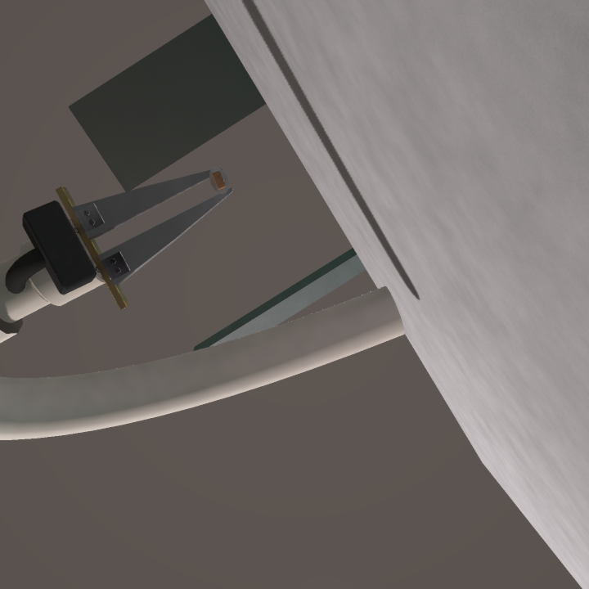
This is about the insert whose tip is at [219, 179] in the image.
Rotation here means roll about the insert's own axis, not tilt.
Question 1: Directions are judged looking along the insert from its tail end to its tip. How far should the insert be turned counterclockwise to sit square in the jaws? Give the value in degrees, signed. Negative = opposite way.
-5
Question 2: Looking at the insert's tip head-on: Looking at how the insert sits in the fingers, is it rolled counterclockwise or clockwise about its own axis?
clockwise
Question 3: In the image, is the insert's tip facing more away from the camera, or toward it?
toward
